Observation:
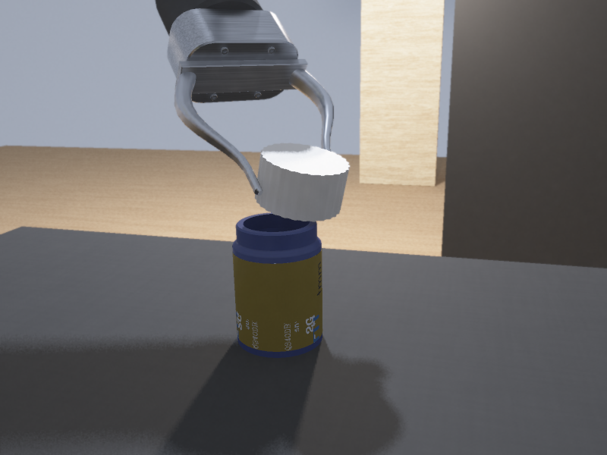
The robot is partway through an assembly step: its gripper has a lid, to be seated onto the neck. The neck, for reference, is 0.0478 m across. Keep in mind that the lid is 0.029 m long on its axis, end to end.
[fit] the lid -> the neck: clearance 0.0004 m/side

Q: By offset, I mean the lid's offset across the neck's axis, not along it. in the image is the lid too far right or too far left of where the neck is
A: too far right
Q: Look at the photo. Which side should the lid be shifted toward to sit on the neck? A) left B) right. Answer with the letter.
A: A
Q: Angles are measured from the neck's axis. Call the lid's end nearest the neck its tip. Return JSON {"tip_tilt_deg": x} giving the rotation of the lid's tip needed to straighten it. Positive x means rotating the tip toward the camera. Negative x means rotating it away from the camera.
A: {"tip_tilt_deg": 9.7}
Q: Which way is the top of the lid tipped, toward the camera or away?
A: toward
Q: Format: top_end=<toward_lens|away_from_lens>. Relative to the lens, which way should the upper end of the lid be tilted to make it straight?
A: top_end=away_from_lens
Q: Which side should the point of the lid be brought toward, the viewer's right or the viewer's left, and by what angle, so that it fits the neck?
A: The viewer's right, 10.0°
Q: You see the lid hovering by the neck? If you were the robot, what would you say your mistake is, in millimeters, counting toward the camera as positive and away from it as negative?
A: -15.7 mm
